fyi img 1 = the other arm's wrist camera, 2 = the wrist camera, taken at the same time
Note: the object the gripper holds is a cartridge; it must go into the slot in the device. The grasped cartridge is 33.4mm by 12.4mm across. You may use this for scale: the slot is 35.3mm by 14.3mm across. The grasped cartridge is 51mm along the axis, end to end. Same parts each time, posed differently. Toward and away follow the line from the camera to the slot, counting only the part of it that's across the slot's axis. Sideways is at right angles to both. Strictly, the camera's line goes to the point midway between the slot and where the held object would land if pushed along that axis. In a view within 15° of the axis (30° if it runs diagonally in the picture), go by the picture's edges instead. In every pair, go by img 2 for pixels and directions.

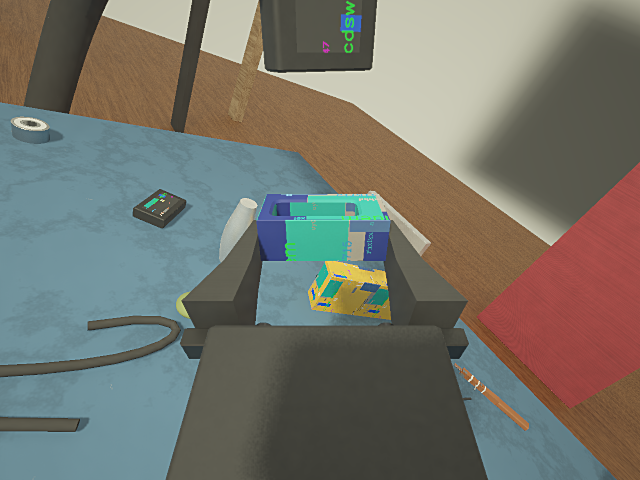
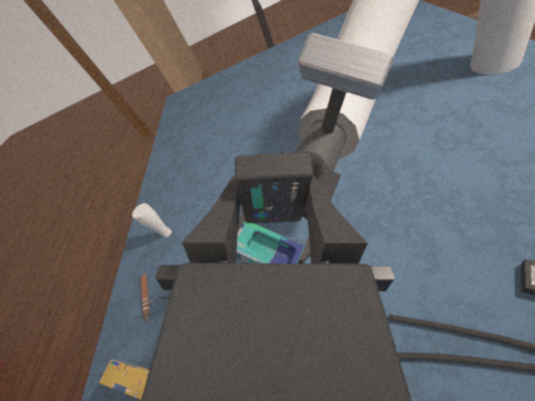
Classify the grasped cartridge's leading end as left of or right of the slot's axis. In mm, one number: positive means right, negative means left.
0.6

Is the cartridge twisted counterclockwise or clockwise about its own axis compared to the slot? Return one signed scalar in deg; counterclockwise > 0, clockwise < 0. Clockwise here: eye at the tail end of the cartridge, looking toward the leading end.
27

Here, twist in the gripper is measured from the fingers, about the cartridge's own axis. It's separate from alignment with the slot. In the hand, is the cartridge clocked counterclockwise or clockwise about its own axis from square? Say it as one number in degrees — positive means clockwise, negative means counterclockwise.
-3
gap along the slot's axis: 50.0 mm

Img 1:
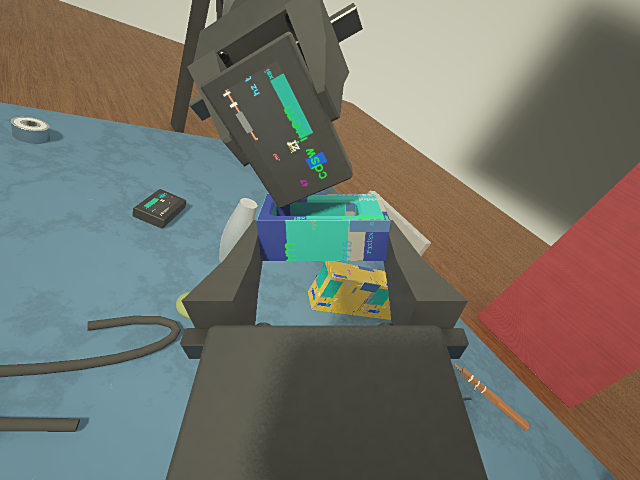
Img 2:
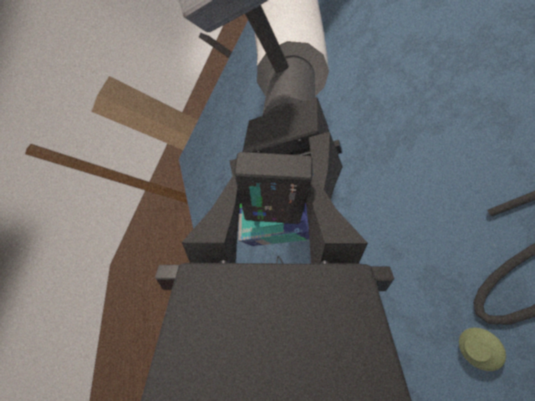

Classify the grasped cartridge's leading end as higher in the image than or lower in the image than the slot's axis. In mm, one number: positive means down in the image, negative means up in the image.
2.1

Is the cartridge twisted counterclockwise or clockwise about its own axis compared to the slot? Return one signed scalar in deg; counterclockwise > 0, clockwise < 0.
-4

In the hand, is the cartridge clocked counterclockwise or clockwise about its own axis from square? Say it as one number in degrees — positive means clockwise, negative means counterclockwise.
4
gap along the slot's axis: 7.5 mm

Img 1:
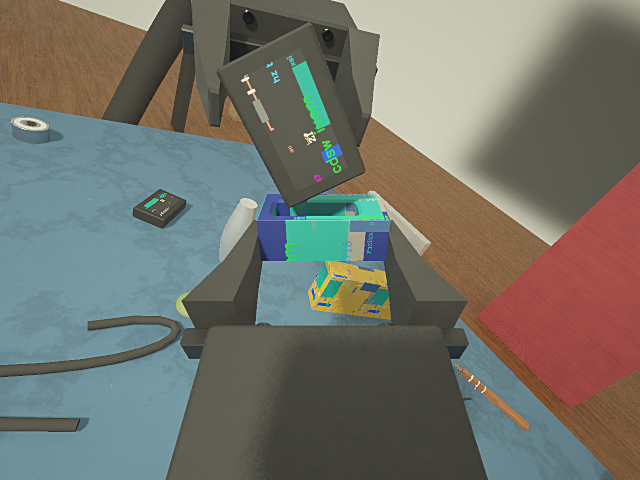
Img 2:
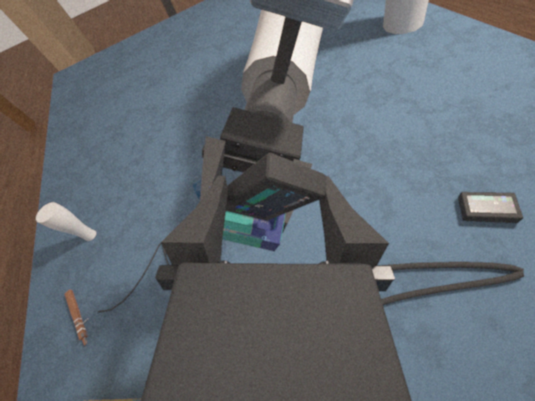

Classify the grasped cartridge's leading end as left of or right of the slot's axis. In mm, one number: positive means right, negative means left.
-3.8

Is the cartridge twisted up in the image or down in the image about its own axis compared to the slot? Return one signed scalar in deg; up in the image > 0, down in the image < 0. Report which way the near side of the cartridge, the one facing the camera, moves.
-9

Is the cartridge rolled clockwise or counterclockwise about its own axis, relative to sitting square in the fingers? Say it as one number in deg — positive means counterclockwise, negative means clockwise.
-4
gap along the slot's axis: 9.3 mm

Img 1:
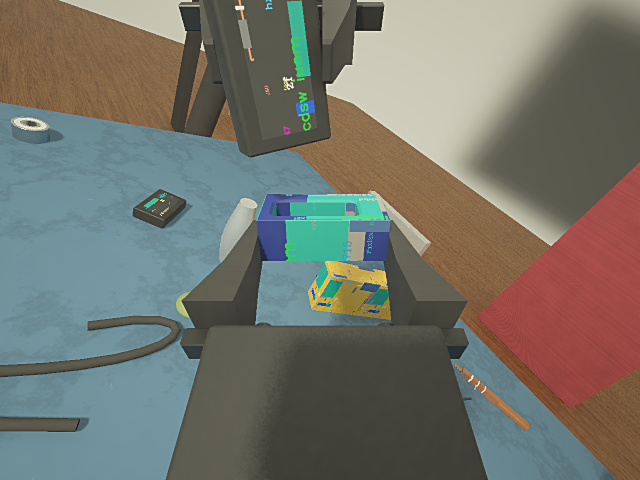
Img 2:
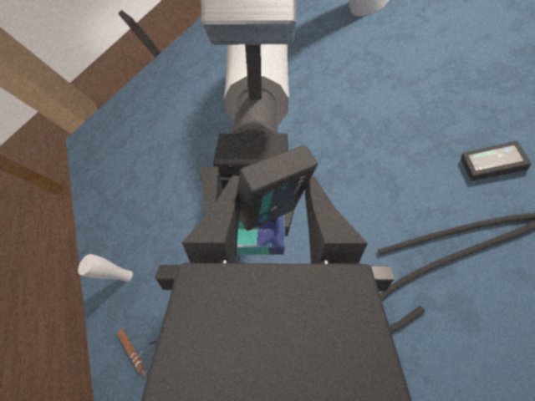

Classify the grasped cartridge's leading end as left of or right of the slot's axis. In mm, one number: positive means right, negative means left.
10.6

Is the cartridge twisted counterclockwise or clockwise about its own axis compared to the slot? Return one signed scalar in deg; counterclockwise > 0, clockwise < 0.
28

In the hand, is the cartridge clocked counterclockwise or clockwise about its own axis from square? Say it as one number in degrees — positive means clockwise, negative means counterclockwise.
-28
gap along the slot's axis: 25.1 mm

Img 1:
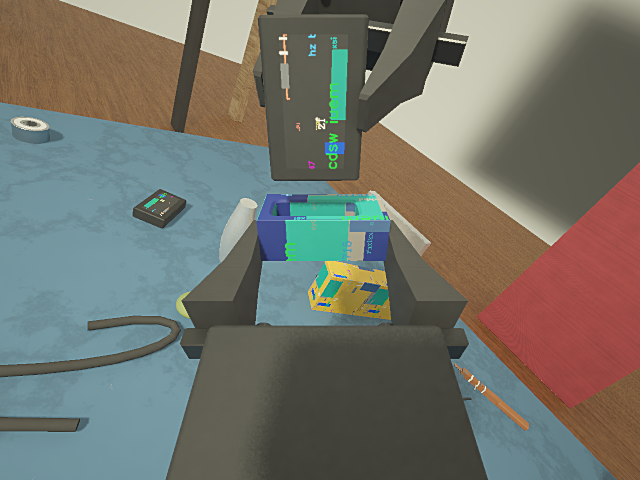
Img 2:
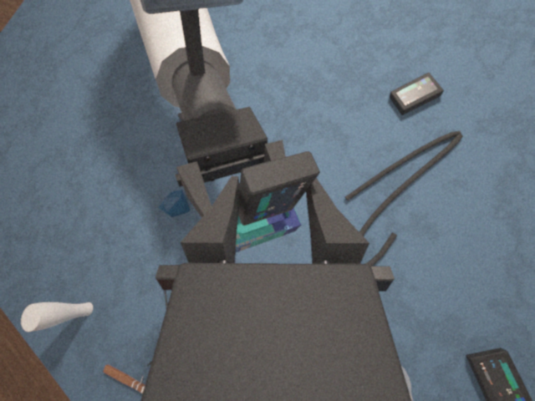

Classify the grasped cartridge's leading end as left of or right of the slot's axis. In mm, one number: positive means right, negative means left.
0.1

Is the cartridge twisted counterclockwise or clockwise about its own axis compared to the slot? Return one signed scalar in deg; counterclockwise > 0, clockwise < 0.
0

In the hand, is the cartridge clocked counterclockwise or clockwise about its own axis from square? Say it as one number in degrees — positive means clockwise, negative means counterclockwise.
-21
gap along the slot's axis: 13.3 mm
